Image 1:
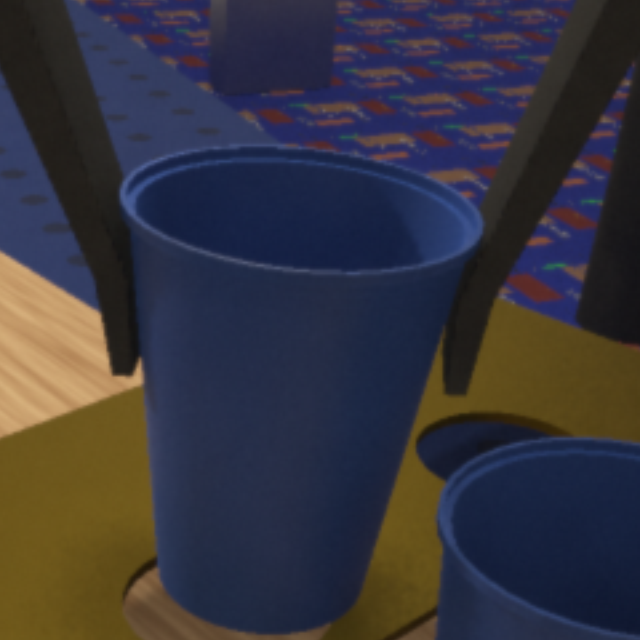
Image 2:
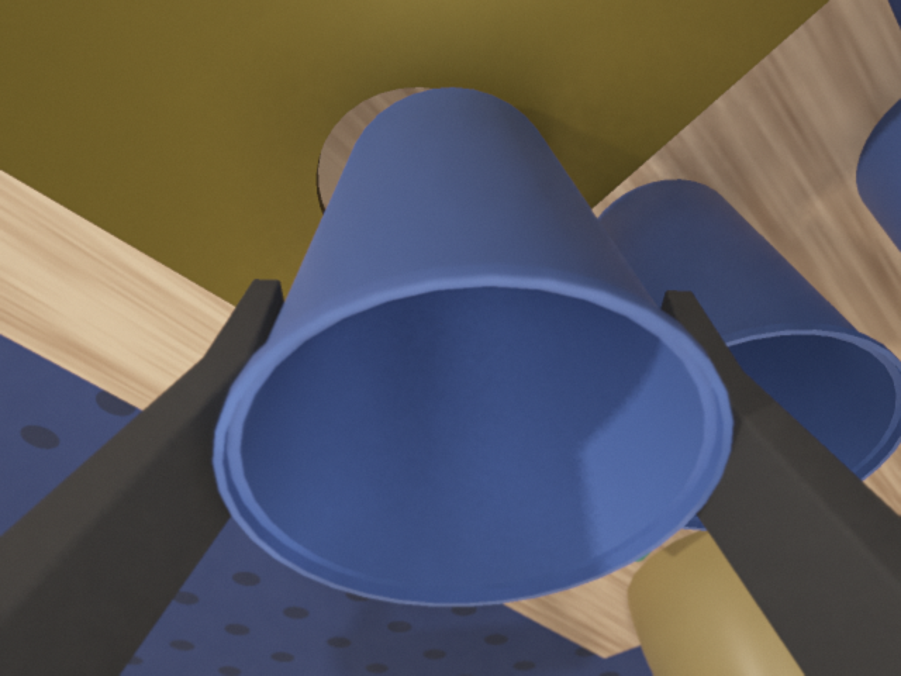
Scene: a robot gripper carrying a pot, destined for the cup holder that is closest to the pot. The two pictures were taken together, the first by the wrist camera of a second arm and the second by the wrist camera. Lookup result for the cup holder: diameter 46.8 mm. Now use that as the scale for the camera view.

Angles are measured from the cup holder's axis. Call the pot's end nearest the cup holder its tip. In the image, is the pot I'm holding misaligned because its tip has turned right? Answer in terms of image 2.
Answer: No

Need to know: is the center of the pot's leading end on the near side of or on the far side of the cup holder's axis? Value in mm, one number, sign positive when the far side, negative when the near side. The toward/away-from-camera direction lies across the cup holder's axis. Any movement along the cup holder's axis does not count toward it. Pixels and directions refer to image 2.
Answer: -4

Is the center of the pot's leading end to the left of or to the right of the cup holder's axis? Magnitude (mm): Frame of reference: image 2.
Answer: Right, 6 mm

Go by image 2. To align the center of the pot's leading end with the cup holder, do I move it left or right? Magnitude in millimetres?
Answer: Left, 6 mm

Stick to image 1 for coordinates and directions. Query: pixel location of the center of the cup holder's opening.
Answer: x=228, y=599

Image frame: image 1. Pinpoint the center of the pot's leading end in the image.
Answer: x=260, y=571

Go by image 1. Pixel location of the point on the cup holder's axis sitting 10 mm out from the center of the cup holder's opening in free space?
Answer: x=230, y=561

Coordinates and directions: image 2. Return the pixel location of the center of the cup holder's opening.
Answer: x=421, y=194

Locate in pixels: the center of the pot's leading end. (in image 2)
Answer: x=450, y=194

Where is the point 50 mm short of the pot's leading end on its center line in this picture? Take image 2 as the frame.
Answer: x=464, y=348

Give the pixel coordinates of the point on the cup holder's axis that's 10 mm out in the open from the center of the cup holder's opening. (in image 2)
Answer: x=420, y=216

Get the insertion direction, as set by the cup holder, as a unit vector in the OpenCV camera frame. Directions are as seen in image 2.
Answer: [-0.01, -0.65, 0.76]

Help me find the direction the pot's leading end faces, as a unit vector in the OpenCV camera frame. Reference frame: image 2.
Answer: [-0.05, -0.65, 0.76]

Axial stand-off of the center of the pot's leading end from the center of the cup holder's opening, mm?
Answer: 6 mm

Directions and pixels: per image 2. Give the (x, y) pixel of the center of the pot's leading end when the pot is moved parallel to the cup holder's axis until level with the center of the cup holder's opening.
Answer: x=450, y=181

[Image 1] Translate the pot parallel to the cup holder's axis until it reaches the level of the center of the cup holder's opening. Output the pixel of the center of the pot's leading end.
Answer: x=259, y=593

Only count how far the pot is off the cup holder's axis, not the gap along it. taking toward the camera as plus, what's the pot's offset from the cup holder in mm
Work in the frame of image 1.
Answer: -3 mm

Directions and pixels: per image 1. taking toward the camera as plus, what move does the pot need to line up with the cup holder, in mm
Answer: +3 mm

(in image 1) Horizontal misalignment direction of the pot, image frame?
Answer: right

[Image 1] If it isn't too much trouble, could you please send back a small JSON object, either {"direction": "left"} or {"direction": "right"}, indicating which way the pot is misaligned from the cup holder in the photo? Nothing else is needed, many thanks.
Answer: {"direction": "right"}
